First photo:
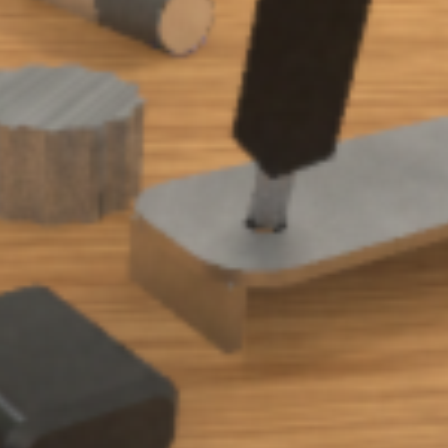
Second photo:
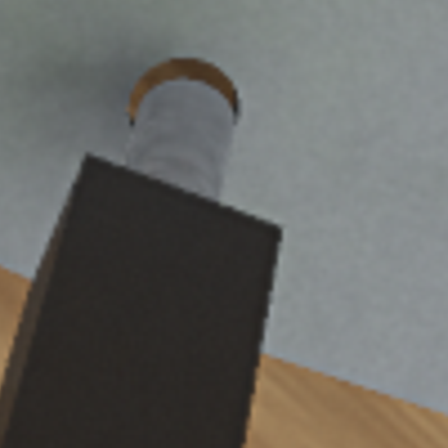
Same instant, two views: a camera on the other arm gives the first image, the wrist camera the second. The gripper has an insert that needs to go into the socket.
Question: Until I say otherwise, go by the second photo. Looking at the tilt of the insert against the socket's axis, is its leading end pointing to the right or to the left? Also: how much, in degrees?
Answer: Right, 15°

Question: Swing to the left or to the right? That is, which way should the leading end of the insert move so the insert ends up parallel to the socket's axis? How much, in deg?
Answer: Left, 15°

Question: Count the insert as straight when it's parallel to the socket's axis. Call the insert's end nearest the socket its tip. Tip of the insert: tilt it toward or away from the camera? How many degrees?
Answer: Away, 12°

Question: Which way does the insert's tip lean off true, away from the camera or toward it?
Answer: Toward

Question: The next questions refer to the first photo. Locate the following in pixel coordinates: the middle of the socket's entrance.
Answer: (265, 224)

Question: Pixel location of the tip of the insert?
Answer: (266, 215)

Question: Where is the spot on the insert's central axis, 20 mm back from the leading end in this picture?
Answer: (287, 121)

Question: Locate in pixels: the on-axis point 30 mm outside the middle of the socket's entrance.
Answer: (278, 48)

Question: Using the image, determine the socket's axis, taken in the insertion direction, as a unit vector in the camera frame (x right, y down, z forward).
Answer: [-0.01, 0.94, 0.33]

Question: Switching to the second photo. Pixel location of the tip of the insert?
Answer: (186, 117)

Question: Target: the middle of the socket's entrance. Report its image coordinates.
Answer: (184, 109)

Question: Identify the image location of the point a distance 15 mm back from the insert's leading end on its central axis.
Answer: (152, 260)

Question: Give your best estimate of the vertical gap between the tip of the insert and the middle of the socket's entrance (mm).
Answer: 1.6 mm

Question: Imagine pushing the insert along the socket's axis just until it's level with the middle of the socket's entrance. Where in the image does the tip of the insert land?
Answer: (184, 109)

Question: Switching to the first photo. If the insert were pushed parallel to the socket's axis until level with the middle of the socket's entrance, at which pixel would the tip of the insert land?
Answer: (266, 224)
